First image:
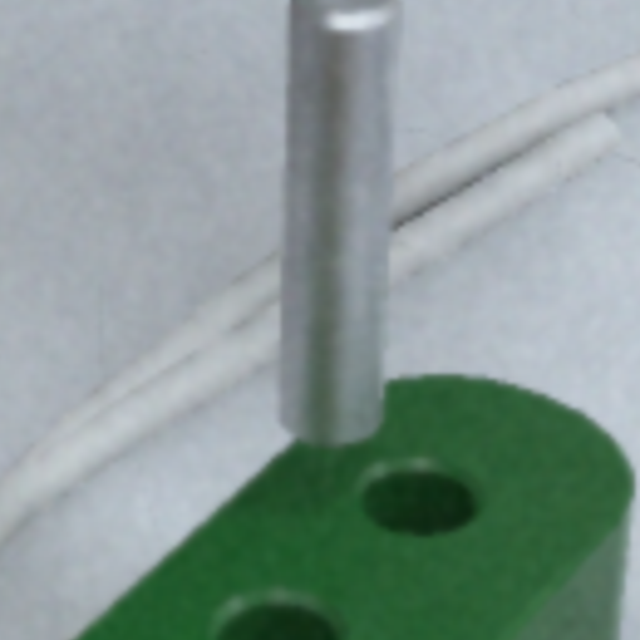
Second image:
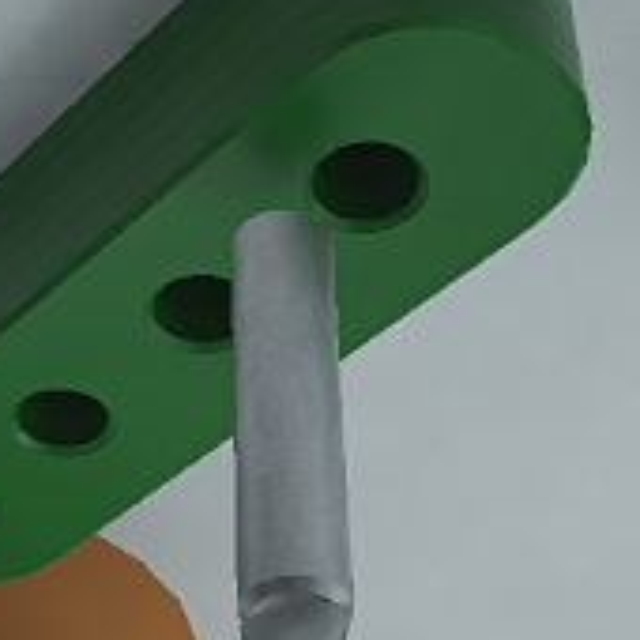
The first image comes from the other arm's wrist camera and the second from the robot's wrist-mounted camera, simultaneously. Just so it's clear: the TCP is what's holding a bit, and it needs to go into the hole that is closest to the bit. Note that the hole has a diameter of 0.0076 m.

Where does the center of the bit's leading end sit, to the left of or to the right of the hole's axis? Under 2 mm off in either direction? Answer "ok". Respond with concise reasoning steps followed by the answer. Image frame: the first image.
Leading end at x=329, y=424, hole at x=418, y=495
Gap along the axis ≈ 5.8 mm
Pushed straight in, it lands at x=326, y=495
Its miss has a component of 91.8 px to the left
Scale that way ≈ 15.07 px/mm
Offset = 91.8 / 15.07 = 6.1 mm
Final answer: left
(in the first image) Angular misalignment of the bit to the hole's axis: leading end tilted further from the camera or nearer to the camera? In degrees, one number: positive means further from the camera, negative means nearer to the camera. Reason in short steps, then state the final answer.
If it were straight, the bit would be seen about 55° from end-on
It's seen about 57° from end-on
Its rear end leans 57 - 55 = 2° further from the camera, so its leading end points nearer to the camera
Final answer: -2
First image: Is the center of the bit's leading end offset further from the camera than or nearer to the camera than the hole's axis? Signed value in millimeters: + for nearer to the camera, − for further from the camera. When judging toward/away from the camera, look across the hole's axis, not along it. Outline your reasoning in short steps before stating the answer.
The first image: leading end at x=329, y=424, hole at x=418, y=495
The second image: leading end at x=281, y=240, hole at x=366, y=188
Let g be the gap along the axis, d the offset away from the first image's camera, and s the offset to the right in the first image
s ≈ -6.1 mm
In the first image it looks 4.3 mm out along the axis: 0.81 g + 0.59 d + 0.01 s = 4.3
In the second image it looks 3.0 mm out along the axis: 0.7 g - 0.68 d + 0.23 s = 3.0
Solving: g = 5.8 mm, d = -0.5 mm
Final answer: +0.5
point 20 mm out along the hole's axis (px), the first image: x=433, y=239
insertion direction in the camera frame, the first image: [-0.01, 0.84, 0.54]
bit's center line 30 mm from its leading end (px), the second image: x=295, y=602
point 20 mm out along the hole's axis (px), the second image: x=380, y=409
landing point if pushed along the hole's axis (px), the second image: x=279, y=180
